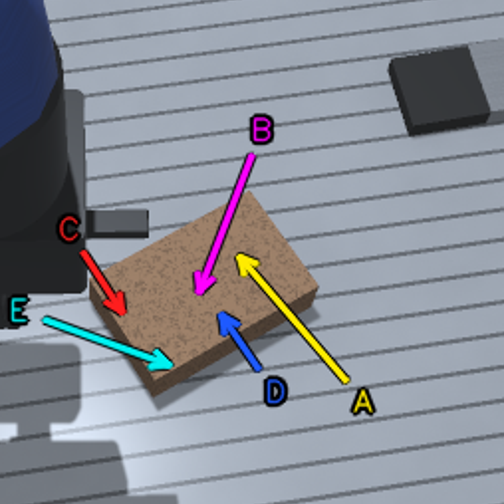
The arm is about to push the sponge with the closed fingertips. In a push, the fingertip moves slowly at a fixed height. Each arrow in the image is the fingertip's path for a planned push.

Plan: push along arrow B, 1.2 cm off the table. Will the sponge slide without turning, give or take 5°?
No.
